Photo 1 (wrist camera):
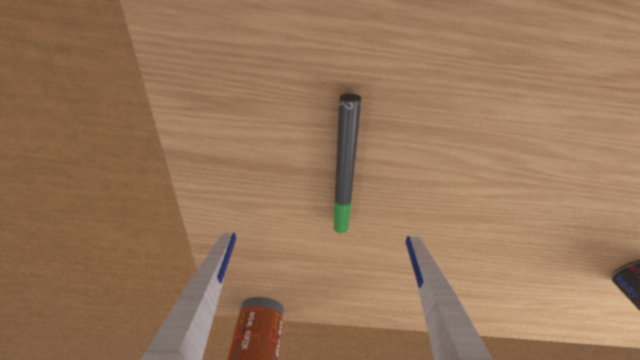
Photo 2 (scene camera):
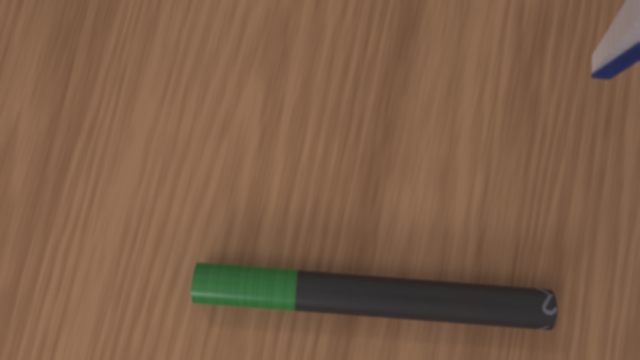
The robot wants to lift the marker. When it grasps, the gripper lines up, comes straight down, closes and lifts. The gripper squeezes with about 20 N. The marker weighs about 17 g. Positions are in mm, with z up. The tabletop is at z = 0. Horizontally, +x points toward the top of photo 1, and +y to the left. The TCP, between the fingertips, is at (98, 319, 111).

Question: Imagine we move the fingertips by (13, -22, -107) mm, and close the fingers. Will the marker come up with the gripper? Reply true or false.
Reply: true

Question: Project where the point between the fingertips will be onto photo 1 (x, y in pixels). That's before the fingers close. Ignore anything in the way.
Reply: (351, 114)

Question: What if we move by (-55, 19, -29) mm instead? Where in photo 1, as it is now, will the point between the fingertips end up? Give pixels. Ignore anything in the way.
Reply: (293, 254)

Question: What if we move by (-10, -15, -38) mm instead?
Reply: (345, 198)
